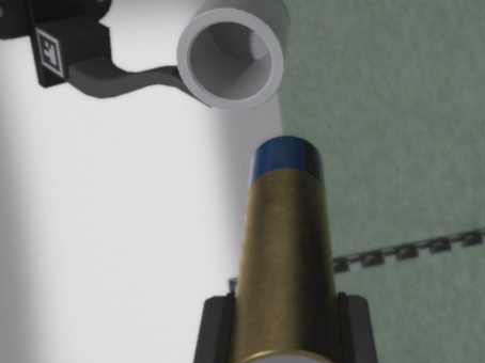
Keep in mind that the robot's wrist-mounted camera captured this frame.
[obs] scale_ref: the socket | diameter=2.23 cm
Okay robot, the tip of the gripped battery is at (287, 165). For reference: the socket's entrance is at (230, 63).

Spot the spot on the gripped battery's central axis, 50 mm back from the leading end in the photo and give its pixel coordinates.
(286, 298)
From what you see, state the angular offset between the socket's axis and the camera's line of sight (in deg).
24 degrees
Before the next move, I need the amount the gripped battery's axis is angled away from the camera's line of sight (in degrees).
34 degrees
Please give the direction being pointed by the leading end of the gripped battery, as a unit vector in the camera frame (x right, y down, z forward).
[-0.03, -0.56, 0.83]
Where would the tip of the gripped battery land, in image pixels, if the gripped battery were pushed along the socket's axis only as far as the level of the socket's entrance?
(287, 155)
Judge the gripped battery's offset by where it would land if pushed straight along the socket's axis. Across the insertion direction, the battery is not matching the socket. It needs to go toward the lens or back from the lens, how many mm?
Toward the lens, 25 mm.
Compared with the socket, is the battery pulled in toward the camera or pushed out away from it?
Pushed out
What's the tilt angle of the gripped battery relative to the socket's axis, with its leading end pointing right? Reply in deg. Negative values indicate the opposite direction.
-2
